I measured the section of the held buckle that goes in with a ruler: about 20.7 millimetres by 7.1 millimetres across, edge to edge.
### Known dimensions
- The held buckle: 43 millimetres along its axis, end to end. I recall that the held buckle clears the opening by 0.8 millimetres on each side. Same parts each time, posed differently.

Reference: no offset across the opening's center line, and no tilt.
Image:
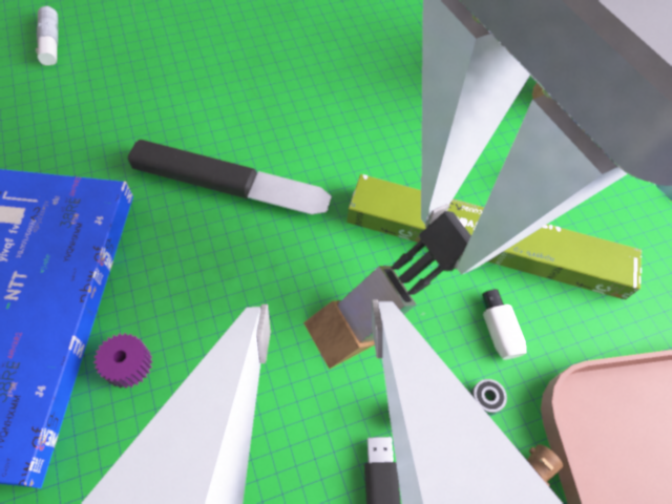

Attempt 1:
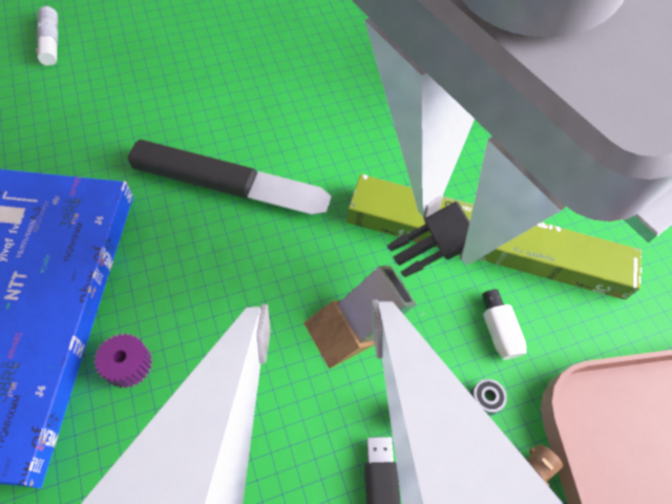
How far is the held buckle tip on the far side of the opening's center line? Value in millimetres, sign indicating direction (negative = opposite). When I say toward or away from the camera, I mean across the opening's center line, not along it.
-1
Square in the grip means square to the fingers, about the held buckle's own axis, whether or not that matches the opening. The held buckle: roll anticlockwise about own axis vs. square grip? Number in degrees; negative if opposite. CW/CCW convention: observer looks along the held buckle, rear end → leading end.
-6
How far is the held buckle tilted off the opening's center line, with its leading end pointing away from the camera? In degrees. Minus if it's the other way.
-19
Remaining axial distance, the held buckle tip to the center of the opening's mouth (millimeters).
9 mm

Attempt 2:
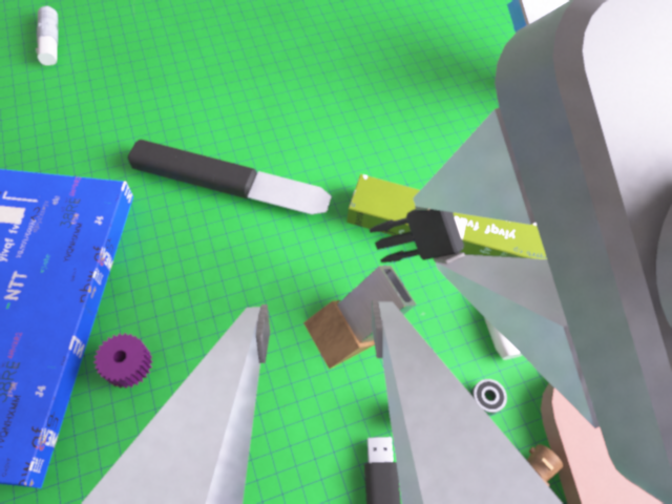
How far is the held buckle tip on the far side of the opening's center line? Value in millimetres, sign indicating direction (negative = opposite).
-9
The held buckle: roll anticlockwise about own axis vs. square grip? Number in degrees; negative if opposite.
0
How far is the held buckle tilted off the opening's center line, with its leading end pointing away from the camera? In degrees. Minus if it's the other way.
14
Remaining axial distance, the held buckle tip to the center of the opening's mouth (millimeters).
12 mm

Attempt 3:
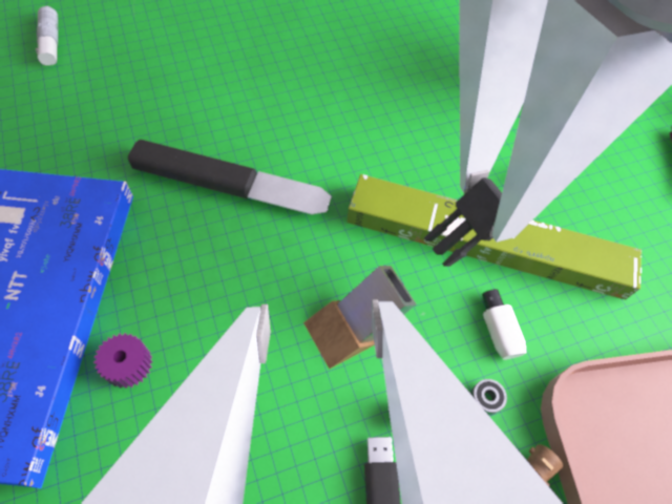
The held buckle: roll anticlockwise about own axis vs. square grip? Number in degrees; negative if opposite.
14
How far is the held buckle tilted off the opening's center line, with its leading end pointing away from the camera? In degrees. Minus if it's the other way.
0
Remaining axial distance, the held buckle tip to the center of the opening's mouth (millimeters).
29 mm

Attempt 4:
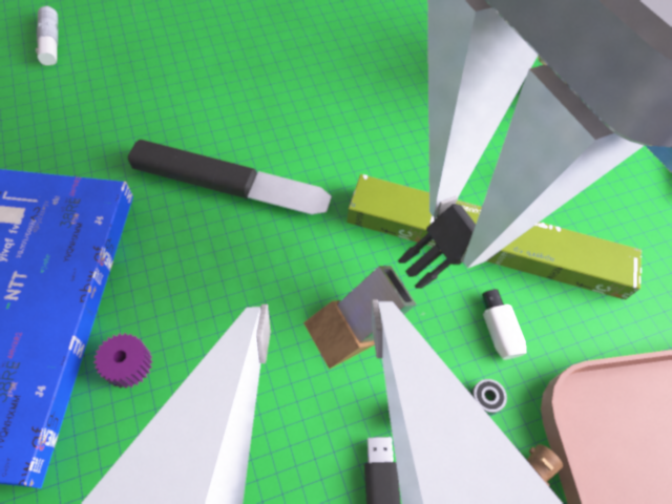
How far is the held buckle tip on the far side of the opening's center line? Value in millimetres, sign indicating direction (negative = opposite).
0
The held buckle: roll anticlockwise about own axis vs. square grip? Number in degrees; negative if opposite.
5
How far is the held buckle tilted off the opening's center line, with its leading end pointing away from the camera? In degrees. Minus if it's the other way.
0
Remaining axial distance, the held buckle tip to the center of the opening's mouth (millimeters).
9 mm

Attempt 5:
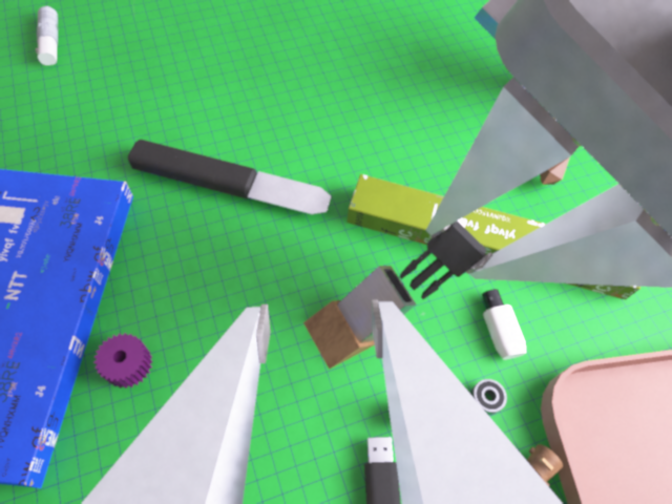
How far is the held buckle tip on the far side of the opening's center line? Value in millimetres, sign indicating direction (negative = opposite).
13
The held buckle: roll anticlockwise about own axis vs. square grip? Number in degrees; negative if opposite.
3
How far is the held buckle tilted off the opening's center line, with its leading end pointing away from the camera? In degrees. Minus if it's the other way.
0
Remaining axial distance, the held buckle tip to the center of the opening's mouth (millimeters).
0 mm
